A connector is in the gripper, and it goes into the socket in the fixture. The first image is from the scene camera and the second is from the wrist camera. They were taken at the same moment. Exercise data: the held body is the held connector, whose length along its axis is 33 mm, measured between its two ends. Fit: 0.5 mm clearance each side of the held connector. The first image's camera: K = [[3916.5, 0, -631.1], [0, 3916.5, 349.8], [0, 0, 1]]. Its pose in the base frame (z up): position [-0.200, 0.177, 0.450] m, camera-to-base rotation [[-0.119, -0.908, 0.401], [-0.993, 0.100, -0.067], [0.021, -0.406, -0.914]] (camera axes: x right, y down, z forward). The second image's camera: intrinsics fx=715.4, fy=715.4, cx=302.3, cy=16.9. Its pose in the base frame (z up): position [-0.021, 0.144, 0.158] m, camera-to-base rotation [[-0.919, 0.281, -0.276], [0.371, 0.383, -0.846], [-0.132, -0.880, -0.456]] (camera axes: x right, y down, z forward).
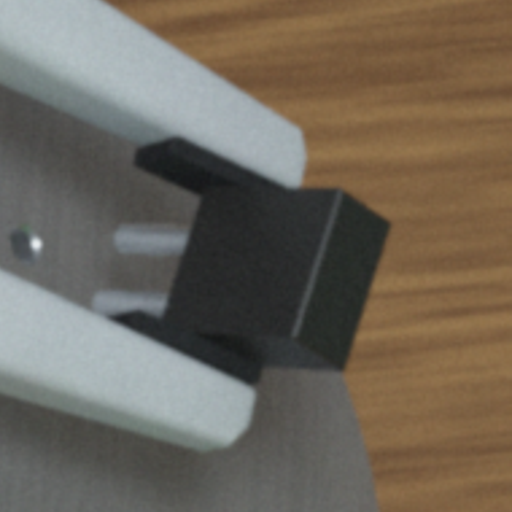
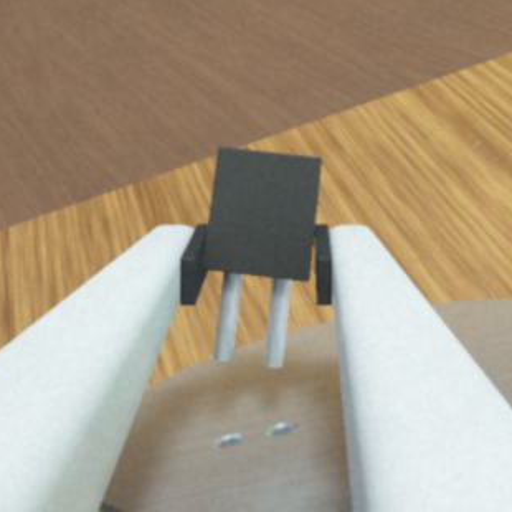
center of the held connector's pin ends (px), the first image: (113, 272)
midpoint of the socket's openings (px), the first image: (22, 276)
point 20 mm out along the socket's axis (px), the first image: (163, 230)
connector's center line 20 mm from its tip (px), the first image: (251, 276)
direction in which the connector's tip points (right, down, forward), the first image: [-0.58, -0.04, 0.81]
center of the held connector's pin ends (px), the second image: (247, 361)
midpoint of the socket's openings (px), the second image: (255, 434)
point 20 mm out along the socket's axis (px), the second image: (233, 295)
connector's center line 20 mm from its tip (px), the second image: (262, 231)
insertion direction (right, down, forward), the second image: [0.19, 0.96, -0.20]
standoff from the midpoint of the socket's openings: 9 mm
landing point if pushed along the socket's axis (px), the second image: (257, 423)
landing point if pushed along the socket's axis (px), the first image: (50, 292)
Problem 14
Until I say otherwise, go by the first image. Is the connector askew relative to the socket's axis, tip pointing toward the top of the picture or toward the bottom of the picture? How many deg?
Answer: up, 15°
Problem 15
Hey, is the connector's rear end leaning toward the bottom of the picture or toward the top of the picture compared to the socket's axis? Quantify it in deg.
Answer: down, 15°
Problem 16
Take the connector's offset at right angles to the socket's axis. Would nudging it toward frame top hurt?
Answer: No
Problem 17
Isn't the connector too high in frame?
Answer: No
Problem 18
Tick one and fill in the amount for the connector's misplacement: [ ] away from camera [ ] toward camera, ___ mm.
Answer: Away from camera, 4 mm
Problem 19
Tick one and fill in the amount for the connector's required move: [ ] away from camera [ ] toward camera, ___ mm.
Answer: Toward camera, 4 mm
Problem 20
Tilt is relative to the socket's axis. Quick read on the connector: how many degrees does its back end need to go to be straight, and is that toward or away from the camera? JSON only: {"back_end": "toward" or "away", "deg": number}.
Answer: {"back_end": "away", "deg": 9}
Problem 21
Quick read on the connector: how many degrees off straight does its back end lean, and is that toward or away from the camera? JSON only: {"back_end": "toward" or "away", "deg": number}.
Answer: {"back_end": "toward", "deg": 9}
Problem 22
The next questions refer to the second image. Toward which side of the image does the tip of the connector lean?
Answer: Left
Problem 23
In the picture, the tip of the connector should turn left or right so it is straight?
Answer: right
